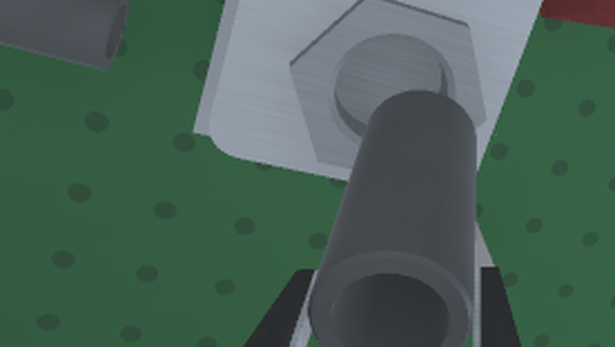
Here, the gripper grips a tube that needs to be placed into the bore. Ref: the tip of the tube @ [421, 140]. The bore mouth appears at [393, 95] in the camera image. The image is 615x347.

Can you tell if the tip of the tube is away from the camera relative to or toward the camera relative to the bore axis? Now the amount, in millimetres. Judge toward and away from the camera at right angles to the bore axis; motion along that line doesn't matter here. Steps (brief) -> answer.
Tip at [421, 140], bore at [393, 95]
Gap along the axis ≈ 19.2 mm
Pushed straight in, it lands at [412, 114]
Its miss has a component of 24.0 px away from the camera
Scale that way ≈ 3.13 px/mm
Offset = 24.0 / 3.13 = 7.7 mm
So: 7.7 mm away
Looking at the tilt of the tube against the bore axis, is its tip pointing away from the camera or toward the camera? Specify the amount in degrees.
1 degree toward
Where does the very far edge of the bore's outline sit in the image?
[408, 144]
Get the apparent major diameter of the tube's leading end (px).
111
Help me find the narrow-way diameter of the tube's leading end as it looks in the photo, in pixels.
96
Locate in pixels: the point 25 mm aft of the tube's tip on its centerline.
[412, 189]
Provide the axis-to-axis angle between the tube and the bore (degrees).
13
